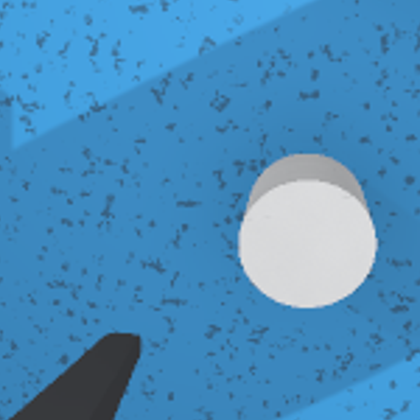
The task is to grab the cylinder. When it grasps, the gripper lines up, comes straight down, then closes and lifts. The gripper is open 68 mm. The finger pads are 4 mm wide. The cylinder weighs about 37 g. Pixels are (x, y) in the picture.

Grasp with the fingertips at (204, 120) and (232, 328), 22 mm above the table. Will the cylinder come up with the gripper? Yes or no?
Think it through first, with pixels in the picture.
Way in: clear.
Between the pads: nothing. They close 5 mm to the side of it.
Answer: No
